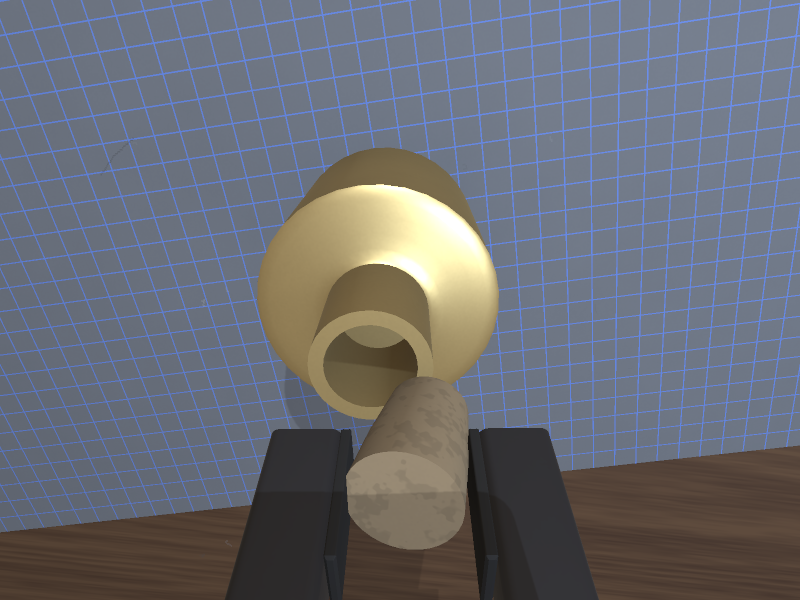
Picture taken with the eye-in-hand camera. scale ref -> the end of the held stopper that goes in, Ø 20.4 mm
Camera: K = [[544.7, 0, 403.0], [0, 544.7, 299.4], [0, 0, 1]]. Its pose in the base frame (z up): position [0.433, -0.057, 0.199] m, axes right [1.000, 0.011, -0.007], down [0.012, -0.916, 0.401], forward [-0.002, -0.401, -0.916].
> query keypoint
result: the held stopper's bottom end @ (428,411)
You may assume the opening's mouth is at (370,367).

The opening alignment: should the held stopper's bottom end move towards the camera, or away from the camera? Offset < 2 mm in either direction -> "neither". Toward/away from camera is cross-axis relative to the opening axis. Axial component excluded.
Towards
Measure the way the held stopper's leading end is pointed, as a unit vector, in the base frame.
[0.19, -0.01, -0.98]
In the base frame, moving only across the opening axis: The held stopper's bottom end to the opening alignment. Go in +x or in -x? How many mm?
-x, 12.7 mm
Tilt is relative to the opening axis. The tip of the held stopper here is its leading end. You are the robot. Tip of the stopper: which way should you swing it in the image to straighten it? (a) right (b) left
b
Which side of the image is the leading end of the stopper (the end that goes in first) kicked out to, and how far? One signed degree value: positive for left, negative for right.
-11°
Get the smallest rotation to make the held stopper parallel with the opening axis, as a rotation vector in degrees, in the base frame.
[0, 11, 0]
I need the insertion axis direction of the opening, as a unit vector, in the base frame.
[0.00, 0.00, -1.00]
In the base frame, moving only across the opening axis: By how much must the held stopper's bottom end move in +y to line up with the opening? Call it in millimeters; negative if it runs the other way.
9.0
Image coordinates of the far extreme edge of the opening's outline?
(370,407)
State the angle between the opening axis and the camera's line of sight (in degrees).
31°
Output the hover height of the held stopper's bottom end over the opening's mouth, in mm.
3.2 mm
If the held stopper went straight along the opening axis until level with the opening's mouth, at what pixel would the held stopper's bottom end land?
(427,402)
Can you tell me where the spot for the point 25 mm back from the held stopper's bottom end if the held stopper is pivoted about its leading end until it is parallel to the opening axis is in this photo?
(432,494)
